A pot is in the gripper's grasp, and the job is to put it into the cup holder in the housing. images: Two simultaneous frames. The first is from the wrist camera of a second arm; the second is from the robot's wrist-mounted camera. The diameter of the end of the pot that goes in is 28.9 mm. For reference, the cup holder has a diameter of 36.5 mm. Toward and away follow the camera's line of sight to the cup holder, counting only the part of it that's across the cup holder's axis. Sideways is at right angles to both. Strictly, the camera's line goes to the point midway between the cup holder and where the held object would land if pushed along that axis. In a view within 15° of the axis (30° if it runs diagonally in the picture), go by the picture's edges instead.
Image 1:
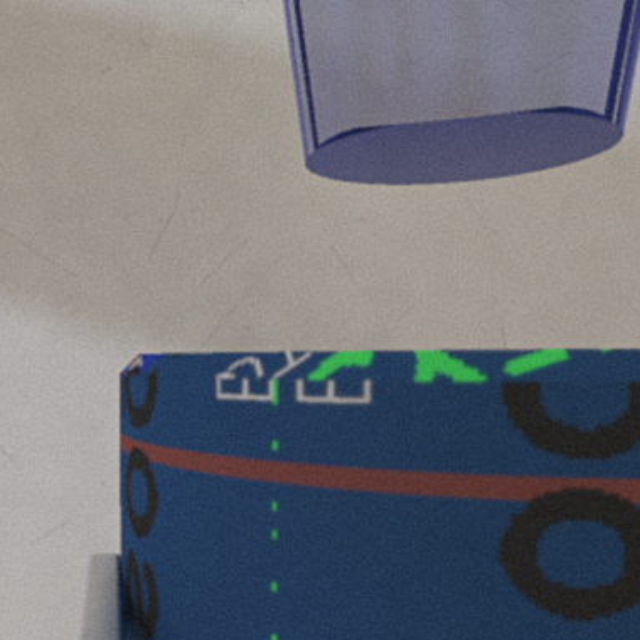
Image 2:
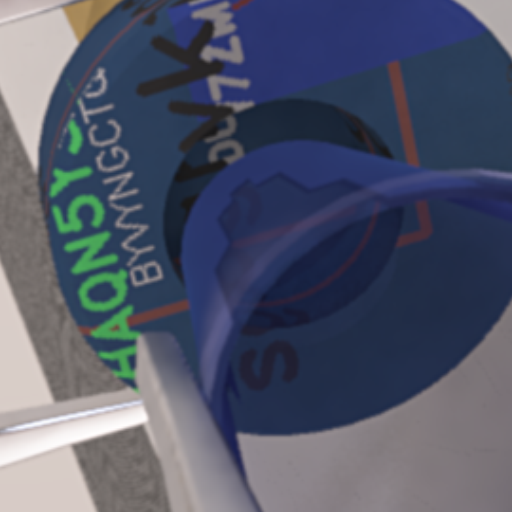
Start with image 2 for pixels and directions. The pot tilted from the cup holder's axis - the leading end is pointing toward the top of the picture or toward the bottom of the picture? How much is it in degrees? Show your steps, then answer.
Leading end at (292, 248)
30 mm back along its center line: (389, 354)
If it were straight, that would be at (390, 354)
The difference has a component of 0.0 px toward the bottom of the picture
At about 9.29 px/mm, that's 0.0 / 9.29 = 0.0 mm
Its rear end leans asin(0.0 / 30) = 0° that way
Final answer: 0°
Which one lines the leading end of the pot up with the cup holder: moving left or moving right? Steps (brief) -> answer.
Leading end at (292, 248), cup holder at (283, 217)
Gap along the axis ≈ 19.5 mm
Pushed straight in, it lands at (250, 203)
Its miss has a component of 34.4 px left
Scale that way ≈ 6.61 px/mm
Offset = 34.4 / 6.61 = 5.2 mm
Final answer: right
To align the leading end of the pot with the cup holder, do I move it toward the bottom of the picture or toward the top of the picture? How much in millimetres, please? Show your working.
Leading end at (292, 248), cup holder at (283, 217)
Gap along the axis ≈ 19.5 mm
Pushed straight in, it lands at (250, 203)
Its miss has a component of 14.7 px toward the top of the picture
Scale that way ≈ 6.36 px/mm
Offset = 14.7 / 6.36 = 2.3 mm
Final answer: down, 2.3 mm
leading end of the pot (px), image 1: (453, 155)
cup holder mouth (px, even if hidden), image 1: (468, 351)
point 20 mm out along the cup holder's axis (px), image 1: (472, 160)
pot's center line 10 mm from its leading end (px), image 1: (455, 52)
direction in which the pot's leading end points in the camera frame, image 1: [0.01, 1.00, 0.06]
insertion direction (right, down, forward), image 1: [0.01, 1.00, 0.06]
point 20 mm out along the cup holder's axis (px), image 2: (331, 266)
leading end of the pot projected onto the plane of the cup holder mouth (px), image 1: (450, 351)
